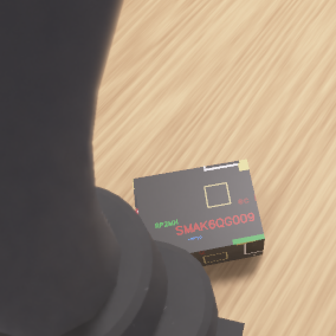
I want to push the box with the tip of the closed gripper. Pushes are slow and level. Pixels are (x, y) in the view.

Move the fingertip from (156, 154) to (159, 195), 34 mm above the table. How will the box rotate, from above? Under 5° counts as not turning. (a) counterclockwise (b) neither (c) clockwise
a
